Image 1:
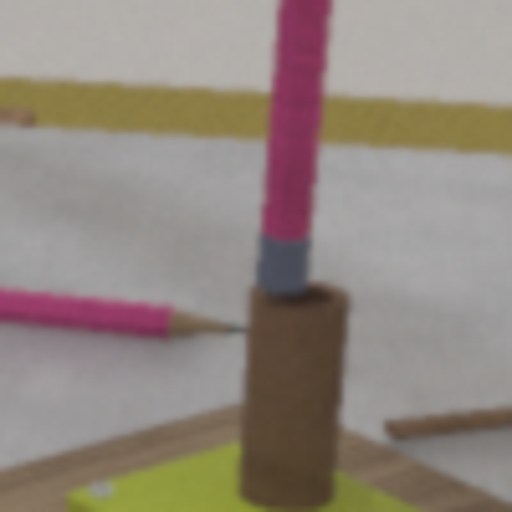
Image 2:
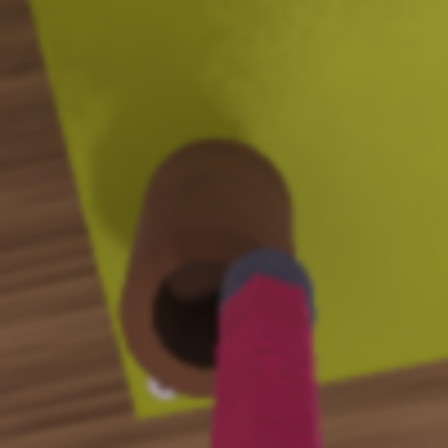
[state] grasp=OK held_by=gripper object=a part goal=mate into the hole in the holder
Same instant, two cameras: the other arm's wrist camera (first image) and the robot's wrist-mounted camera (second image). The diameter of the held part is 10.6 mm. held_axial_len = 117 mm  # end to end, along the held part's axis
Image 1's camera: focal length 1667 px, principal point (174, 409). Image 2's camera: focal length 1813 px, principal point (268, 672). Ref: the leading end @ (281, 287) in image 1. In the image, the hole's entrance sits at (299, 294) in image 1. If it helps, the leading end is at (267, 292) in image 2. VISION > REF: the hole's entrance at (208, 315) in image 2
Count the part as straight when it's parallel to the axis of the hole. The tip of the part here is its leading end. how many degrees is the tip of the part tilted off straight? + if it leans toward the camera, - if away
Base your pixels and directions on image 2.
-2°
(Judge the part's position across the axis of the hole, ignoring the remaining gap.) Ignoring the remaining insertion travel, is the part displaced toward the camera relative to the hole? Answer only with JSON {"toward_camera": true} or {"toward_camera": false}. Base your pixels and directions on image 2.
{"toward_camera": true}
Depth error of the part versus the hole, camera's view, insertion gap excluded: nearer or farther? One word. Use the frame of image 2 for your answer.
nearer
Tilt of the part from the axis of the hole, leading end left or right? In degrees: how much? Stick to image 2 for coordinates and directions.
0°
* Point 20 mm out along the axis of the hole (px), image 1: (306, 200)
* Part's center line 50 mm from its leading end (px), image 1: (302, 40)
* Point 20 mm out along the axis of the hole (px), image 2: (202, 372)
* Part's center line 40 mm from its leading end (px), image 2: (267, 402)
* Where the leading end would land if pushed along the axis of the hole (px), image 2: (267, 282)
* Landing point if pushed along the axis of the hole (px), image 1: (280, 304)
